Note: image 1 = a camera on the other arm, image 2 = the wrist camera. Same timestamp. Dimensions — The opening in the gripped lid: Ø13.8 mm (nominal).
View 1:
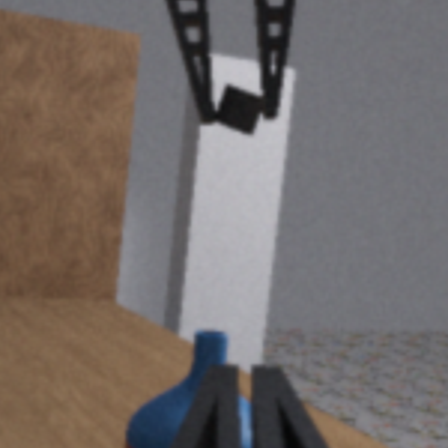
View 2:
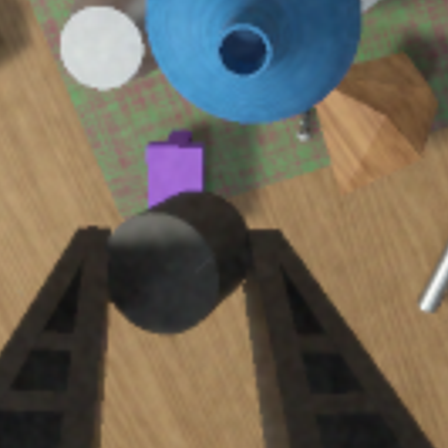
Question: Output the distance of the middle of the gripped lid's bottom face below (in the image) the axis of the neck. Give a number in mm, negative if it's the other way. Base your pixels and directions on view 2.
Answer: 11.5
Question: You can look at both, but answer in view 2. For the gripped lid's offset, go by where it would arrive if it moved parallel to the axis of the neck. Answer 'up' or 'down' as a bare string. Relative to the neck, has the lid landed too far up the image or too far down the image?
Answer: down
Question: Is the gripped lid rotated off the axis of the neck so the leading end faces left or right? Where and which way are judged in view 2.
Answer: Right
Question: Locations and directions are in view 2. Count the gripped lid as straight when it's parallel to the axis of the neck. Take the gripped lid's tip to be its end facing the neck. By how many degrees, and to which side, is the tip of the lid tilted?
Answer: 14° to the right
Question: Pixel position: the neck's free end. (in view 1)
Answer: [212, 333]
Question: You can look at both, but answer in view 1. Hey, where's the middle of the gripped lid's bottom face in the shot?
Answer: [232, 128]
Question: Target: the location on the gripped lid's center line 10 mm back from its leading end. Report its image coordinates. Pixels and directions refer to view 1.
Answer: [241, 104]
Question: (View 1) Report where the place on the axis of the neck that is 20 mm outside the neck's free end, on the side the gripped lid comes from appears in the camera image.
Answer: [217, 281]
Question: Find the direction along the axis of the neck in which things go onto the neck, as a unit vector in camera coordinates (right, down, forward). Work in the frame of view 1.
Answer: [-0.10, 0.99, 0.12]
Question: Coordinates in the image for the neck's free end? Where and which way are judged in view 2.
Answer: [243, 52]
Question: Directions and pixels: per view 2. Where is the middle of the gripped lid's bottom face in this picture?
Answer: [199, 245]
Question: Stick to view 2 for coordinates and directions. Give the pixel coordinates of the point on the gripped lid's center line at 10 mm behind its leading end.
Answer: [173, 264]
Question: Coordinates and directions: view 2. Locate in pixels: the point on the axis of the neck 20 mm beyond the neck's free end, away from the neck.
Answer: [236, 73]
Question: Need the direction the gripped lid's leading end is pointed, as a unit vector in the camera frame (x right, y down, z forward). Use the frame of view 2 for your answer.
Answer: [0.44, -0.13, 0.89]
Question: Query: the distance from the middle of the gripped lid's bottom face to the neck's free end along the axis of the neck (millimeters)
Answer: 78.9 mm
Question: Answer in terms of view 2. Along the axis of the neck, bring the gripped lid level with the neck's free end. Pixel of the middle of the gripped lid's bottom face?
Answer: [239, 101]
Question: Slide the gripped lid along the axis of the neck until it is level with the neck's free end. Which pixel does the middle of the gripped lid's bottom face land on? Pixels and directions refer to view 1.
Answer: [211, 327]
